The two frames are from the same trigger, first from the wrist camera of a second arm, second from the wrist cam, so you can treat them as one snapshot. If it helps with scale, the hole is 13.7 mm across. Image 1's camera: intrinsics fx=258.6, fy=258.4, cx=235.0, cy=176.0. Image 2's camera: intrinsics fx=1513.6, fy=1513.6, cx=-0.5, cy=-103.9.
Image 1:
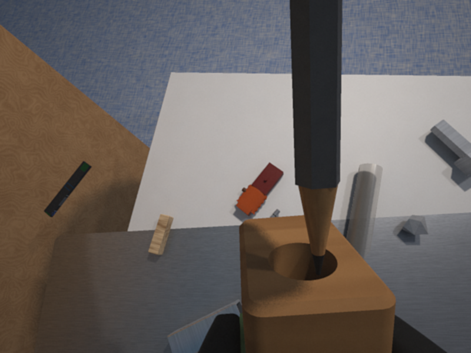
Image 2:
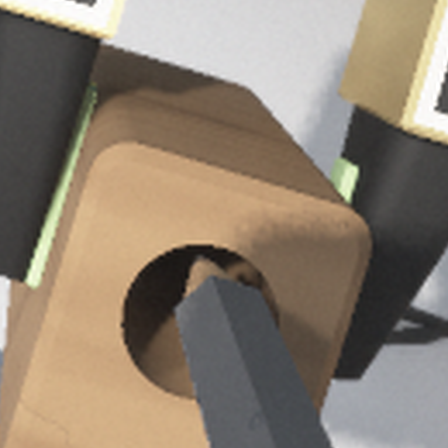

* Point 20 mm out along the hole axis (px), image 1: (300, 163)
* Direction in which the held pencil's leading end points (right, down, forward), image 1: [0.08, 0.97, 0.23]
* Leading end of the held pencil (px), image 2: (199, 258)
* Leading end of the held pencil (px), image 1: (318, 273)
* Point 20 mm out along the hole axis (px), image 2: (227, 406)
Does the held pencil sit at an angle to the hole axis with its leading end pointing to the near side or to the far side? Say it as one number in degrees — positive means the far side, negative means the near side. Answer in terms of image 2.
-0.6
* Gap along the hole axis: 0.2 mm
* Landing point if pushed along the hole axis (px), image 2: (199, 258)
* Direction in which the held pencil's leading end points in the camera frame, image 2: [0.03, -0.04, 1.00]
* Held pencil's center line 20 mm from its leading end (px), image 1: (317, 167)
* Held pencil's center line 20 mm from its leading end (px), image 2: (226, 334)
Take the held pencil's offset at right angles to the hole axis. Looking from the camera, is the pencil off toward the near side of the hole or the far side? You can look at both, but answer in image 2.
Near side
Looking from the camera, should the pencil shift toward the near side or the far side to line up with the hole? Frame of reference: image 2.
Far side
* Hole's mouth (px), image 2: (200, 322)
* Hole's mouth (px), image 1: (301, 259)
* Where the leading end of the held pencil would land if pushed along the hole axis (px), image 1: (318, 274)
